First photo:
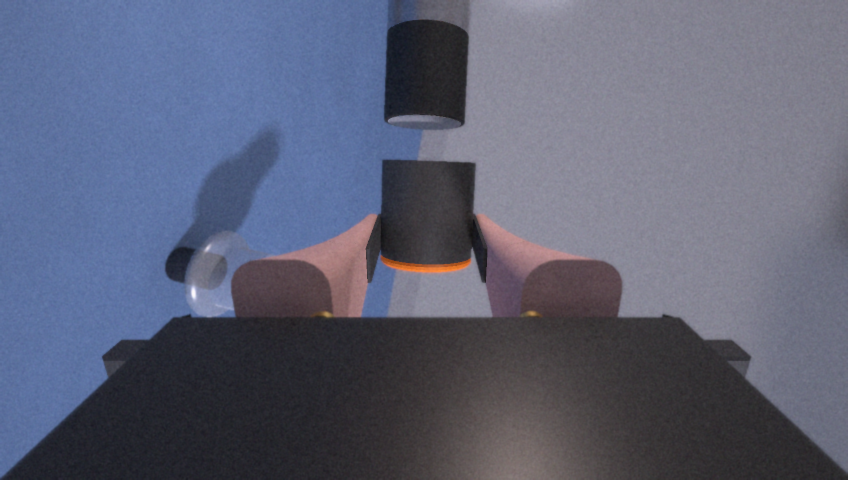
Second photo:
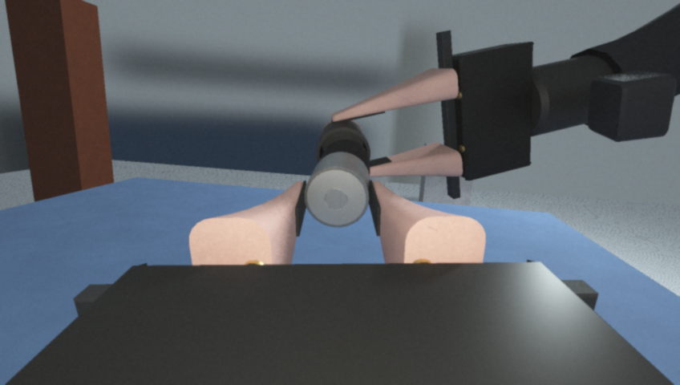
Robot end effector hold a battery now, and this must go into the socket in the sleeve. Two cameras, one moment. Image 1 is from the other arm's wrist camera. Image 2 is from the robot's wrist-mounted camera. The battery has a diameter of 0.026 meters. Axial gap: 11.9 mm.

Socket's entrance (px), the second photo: (343,154)
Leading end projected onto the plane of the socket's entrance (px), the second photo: (345,157)
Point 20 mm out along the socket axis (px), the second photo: (344,164)
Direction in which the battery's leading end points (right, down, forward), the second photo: [0.08, -0.34, 0.94]
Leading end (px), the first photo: (424,123)
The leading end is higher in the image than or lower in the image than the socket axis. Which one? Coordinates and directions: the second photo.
Lower
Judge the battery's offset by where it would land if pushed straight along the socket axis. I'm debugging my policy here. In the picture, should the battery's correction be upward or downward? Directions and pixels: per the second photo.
Upward
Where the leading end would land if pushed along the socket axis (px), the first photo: (423,160)
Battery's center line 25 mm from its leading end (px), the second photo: (341,178)
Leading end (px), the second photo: (345,163)
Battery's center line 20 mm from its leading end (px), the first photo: (427,59)
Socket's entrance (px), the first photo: (429,161)
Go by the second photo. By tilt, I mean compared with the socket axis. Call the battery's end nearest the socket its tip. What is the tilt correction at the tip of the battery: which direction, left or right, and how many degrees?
Left, 5.6°
